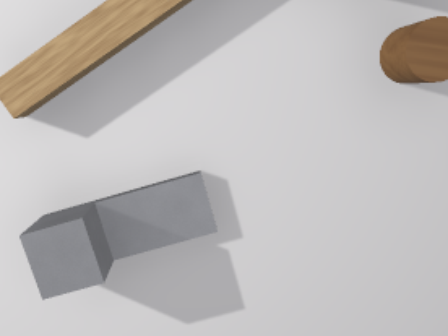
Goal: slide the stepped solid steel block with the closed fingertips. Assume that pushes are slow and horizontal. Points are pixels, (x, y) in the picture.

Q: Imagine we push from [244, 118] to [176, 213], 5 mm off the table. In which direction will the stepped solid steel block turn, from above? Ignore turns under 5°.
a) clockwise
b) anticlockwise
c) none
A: a
